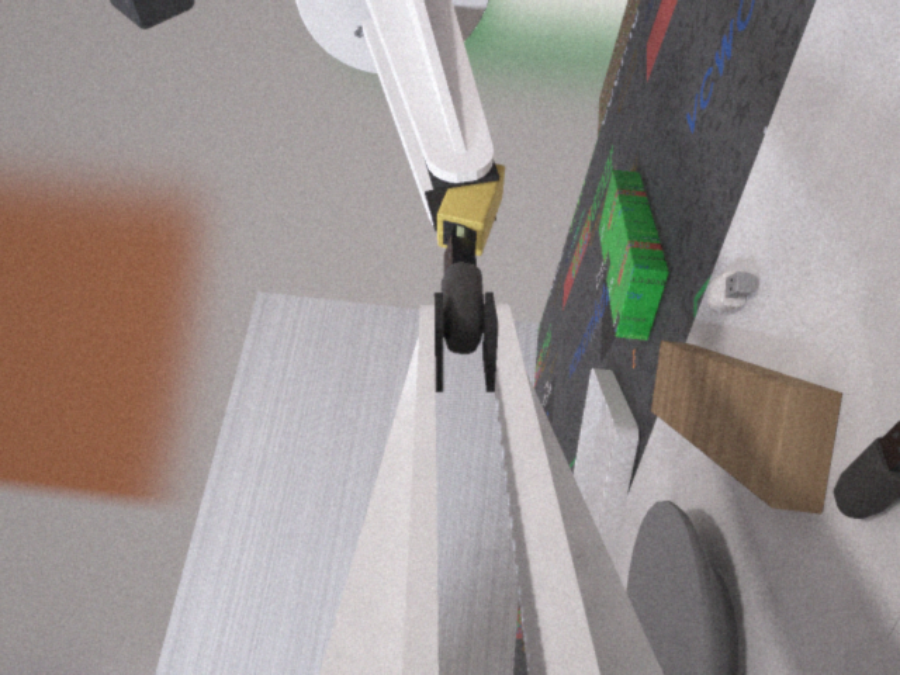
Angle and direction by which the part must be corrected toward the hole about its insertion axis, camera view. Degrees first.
15° counterclockwise
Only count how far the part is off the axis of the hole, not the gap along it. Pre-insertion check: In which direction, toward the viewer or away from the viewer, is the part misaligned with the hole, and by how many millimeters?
Toward the viewer, 1.4 mm
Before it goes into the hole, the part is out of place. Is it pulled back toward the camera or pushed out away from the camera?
Pulled back
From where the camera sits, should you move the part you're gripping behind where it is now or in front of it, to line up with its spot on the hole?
Behind
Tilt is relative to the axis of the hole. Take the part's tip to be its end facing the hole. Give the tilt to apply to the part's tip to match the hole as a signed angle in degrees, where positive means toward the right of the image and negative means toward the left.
+16°
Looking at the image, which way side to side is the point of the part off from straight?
Left
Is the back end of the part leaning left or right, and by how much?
Right, 16°
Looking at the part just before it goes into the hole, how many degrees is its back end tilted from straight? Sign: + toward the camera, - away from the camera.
+12°
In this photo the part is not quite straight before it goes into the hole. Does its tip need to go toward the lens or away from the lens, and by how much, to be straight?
Toward the lens, 12°
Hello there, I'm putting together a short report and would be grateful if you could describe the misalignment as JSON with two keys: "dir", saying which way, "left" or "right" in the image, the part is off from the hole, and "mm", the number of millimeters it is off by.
{"dir": "right", "mm": 1.2}
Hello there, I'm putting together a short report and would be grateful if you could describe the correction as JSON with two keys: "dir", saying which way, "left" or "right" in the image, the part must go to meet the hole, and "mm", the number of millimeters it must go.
{"dir": "left", "mm": 1.2}
